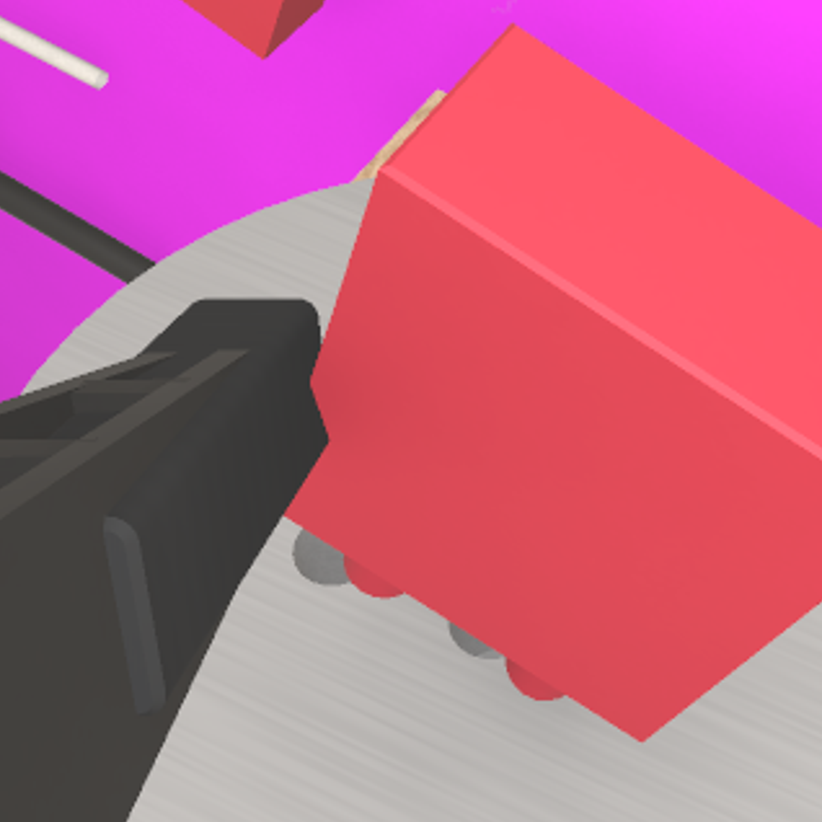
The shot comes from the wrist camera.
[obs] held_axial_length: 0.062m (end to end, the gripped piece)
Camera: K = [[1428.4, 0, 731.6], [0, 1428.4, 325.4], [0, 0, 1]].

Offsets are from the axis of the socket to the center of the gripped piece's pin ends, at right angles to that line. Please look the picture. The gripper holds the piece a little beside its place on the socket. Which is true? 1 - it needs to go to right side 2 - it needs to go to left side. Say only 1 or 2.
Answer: 2
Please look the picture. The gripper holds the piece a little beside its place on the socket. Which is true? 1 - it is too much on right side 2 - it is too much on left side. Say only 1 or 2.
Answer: 1
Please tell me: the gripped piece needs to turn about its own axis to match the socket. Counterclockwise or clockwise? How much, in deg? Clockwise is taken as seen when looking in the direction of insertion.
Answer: 0 degrees
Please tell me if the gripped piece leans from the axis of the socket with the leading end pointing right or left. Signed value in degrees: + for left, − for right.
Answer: 15
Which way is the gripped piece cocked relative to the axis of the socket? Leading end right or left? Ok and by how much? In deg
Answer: 15 degrees left
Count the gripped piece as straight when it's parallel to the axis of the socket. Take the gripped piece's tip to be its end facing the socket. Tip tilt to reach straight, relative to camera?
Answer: 13° toward the camera.
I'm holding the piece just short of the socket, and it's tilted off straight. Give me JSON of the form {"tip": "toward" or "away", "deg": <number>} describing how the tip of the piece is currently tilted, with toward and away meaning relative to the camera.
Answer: {"tip": "away", "deg": 13}
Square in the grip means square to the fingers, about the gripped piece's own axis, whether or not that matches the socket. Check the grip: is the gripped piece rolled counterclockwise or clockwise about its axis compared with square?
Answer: Clockwise
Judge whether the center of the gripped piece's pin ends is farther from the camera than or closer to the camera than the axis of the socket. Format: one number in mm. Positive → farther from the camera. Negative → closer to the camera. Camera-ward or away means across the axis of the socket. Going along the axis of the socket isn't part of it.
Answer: -6.6
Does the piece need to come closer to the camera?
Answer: No.
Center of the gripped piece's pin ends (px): x=462, y=613
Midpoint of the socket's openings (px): x=414, y=582
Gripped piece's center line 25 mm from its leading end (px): x=536, y=507
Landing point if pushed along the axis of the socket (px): x=465, y=634
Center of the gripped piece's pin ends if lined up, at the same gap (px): x=410, y=560
